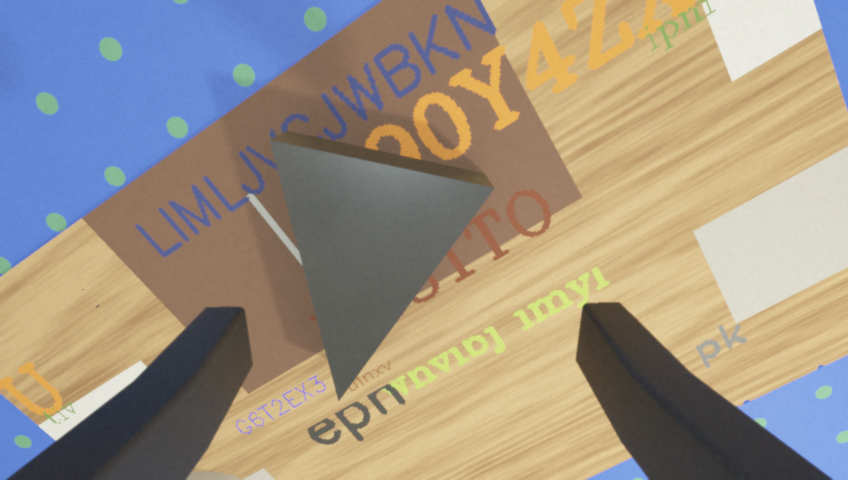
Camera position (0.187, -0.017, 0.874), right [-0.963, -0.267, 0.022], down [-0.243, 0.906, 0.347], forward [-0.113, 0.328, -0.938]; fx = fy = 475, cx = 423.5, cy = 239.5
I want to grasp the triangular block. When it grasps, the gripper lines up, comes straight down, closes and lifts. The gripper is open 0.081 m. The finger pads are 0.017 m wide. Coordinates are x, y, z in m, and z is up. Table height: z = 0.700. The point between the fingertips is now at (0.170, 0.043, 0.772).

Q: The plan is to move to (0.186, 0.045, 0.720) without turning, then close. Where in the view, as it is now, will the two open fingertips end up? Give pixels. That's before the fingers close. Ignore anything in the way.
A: (251, 251) and (485, 249)

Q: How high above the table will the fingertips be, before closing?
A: 0.020 m

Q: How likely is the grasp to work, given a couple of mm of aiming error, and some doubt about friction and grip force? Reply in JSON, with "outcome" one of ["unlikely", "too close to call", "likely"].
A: {"outcome": "too close to call"}
